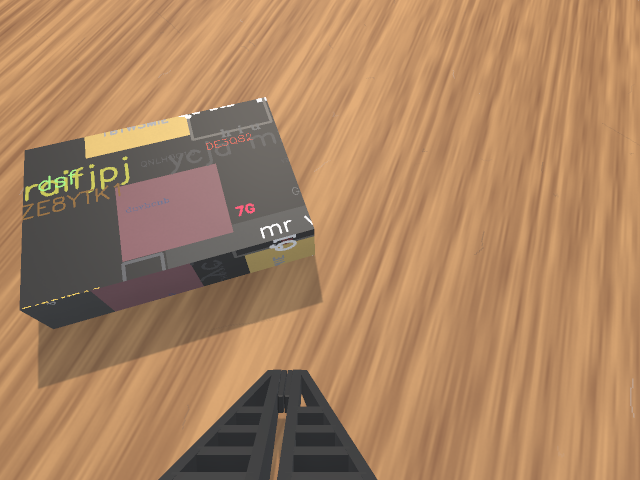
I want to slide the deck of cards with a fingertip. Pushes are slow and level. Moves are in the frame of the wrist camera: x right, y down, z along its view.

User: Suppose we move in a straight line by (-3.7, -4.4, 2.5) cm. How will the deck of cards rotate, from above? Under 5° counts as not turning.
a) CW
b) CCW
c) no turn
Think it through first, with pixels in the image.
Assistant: The push goes from (287, 377) to (193, 237).
In the image, it goes mostly up.
The center of mass is at (169, 202).
The push's line passes through the center of mass.
Pushing up, through the center of mass, slides it with almost no turn.
Answer: c
